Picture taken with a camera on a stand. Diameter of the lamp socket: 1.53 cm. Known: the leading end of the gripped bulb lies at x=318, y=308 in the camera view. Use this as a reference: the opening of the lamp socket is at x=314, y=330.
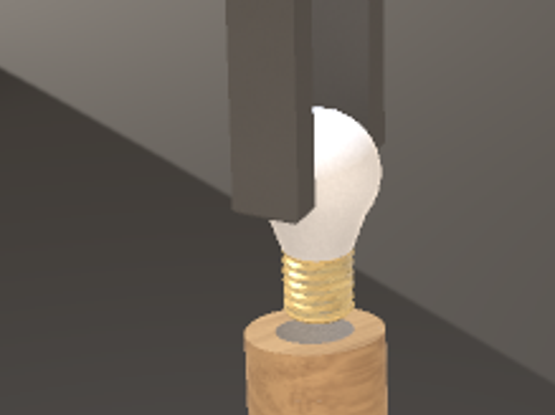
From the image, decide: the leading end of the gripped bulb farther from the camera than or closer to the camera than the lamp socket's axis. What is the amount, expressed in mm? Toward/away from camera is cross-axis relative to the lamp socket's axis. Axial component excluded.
Farther, 4.5 mm
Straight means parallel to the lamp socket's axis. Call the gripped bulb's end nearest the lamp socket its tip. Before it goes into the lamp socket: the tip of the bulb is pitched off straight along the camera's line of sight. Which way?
Away from the lens
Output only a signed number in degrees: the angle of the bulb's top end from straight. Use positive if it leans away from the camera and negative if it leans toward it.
-8
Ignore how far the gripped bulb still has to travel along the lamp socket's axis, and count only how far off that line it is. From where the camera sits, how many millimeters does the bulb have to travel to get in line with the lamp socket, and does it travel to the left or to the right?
0.9 mm, to the left
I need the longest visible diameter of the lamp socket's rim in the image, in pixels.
79 px
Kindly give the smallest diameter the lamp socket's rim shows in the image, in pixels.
27 px
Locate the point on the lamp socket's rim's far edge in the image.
x=314, y=316
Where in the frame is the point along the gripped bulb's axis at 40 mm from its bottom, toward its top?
x=315, y=121
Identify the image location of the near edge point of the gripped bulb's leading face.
x=319, y=325
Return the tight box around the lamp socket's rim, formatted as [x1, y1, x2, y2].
[275, 316, 354, 344]
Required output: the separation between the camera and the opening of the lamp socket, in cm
47.9 cm
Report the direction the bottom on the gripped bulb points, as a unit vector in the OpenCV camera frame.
[-0.02, 0.92, 0.40]
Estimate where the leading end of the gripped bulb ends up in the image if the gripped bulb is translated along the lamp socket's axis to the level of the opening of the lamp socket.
x=319, y=321
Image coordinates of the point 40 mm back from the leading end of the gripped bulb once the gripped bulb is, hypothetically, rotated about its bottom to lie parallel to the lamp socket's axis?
x=311, y=111
